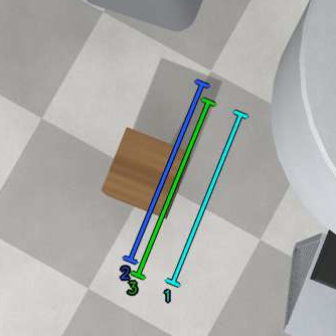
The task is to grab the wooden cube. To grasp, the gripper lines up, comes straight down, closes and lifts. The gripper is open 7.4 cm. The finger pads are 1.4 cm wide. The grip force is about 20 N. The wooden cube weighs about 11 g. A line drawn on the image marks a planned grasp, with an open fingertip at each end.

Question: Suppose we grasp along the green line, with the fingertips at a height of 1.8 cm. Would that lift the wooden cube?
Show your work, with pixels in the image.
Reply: Open fingertips: (137, 275) and (208, 101)
Way in: clear.
The fingers overlap it by 0.9 cm from their tips.
Width at the pads: 2.6 cm
Once gripped, the pads press on it head-on.
Weight: about 11 g
Center of mass: (147, 174), 1.1 cm horizontally from the middle of where it's gripped
The pads can hold that.
Answer: Yes
